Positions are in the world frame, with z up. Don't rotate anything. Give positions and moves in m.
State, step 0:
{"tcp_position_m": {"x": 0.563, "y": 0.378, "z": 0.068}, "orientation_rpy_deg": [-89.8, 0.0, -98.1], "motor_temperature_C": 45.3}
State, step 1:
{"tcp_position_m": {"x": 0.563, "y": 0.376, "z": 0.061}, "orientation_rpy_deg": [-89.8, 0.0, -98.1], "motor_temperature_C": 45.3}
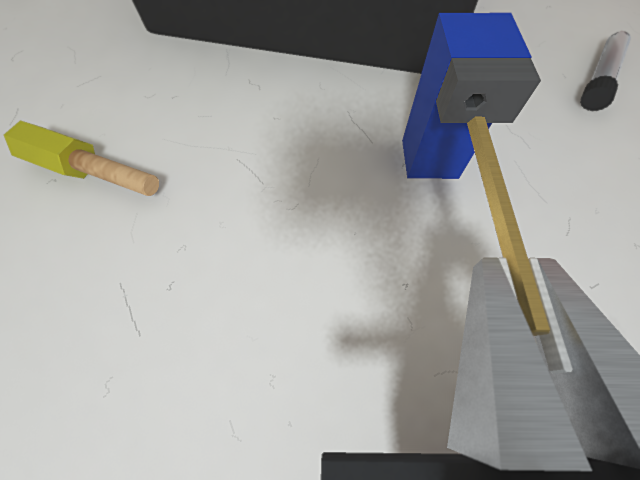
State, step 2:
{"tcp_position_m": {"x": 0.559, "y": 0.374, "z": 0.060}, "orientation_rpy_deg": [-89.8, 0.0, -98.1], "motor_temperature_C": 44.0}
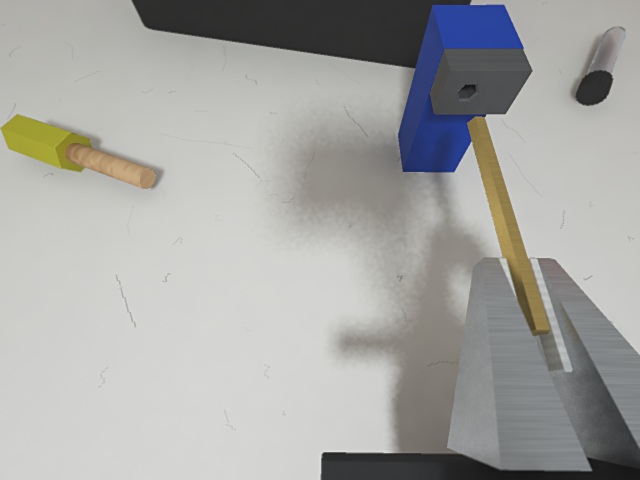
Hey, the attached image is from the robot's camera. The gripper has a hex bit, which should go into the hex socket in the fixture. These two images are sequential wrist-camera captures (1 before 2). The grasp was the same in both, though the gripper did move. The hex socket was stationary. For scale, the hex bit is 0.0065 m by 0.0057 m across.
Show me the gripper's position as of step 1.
{"x": 0.563, "y": 0.376, "z": 0.061}
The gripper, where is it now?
{"x": 0.559, "y": 0.374, "z": 0.060}
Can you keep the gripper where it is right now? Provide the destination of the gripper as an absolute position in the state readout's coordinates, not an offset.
{"x": 0.559, "y": 0.374, "z": 0.060}
